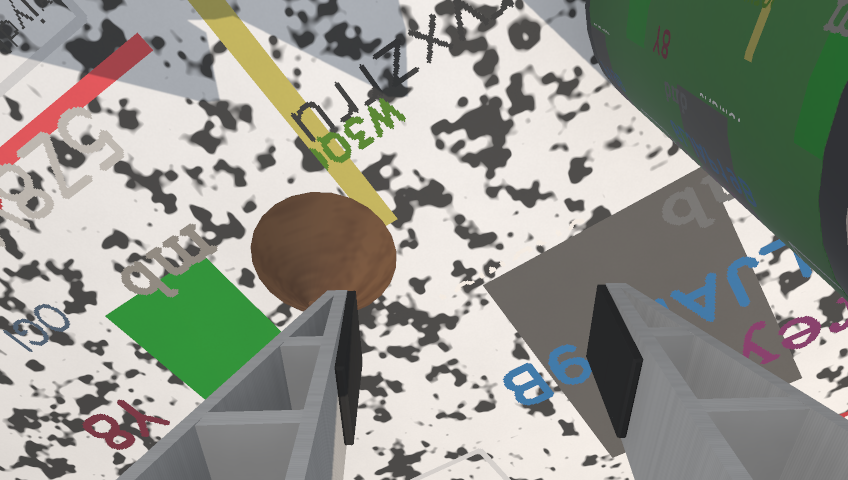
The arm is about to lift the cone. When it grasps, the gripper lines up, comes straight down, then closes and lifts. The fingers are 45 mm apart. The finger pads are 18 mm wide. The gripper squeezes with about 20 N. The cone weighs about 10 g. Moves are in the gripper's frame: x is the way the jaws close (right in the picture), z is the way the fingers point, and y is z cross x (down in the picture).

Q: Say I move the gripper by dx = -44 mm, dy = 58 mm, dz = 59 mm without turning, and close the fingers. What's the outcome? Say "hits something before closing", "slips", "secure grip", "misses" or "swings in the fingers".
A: misses
